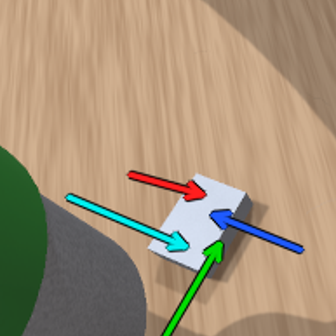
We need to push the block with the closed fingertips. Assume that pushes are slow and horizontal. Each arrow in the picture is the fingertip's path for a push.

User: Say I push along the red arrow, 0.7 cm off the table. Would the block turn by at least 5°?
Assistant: Yes
